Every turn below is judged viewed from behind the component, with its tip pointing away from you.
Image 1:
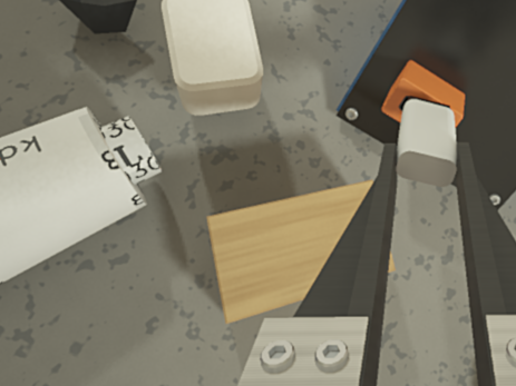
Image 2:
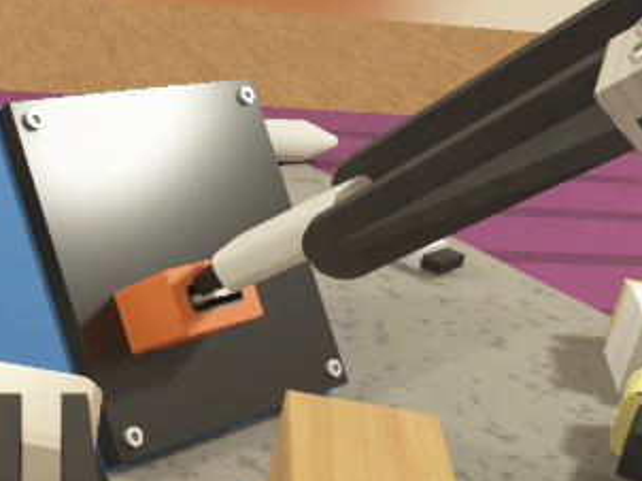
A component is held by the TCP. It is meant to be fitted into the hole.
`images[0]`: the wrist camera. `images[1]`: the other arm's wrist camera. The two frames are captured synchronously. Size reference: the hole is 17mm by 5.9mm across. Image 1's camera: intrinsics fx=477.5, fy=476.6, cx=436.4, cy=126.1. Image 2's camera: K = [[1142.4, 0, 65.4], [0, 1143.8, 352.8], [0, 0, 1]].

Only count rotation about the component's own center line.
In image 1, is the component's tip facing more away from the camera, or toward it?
away

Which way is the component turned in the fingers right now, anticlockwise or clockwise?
clockwise
